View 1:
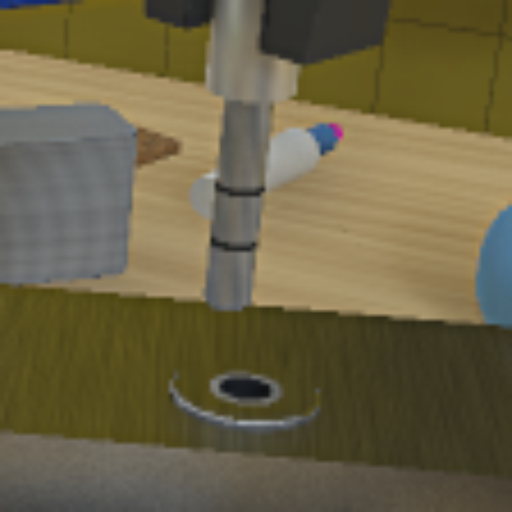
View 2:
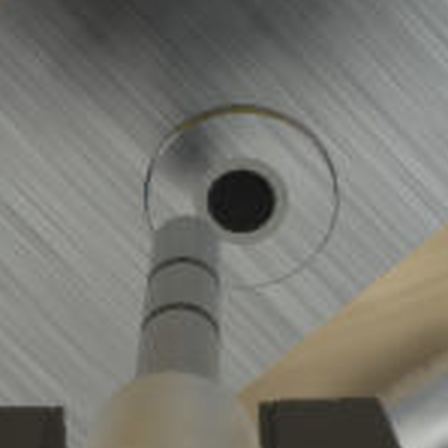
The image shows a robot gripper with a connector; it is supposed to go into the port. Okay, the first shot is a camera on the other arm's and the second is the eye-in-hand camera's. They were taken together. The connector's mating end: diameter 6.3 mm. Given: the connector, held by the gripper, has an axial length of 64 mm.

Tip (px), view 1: [226, 305]
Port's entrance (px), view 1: [245, 388]
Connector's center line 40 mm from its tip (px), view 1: [258, 11]
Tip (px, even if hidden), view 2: [186, 242]
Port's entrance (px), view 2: [241, 201]
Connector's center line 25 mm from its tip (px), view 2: [175, 404]
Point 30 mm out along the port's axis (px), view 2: [248, 369]
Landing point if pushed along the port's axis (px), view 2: [189, 196]
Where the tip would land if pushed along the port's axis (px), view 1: [219, 374]
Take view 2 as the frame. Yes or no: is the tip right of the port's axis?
No
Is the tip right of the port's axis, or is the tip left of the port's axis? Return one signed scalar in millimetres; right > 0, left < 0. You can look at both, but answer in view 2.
-5.3
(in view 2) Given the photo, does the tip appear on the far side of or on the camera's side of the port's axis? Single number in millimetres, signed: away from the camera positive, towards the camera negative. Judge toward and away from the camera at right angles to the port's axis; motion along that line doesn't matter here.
-0.5
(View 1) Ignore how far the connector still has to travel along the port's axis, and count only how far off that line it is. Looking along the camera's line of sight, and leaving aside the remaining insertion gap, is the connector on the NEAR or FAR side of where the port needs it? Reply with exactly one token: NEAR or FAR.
FAR
